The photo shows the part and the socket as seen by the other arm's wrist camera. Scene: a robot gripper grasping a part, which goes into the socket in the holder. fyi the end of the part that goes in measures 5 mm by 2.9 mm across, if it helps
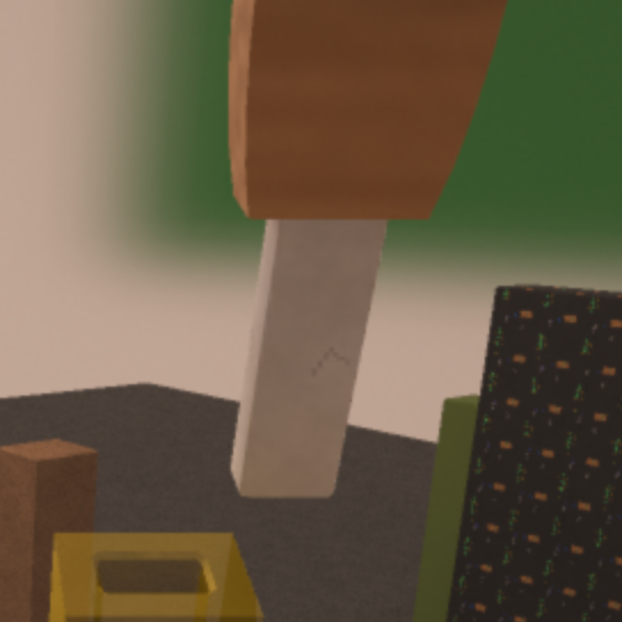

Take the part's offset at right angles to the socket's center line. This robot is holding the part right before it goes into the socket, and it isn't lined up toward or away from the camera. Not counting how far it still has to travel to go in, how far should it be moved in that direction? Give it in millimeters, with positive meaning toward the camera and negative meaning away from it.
+7 mm

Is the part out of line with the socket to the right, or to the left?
right

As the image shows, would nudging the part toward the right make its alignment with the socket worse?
Yes

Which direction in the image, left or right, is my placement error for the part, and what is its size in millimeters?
Right, 6 mm
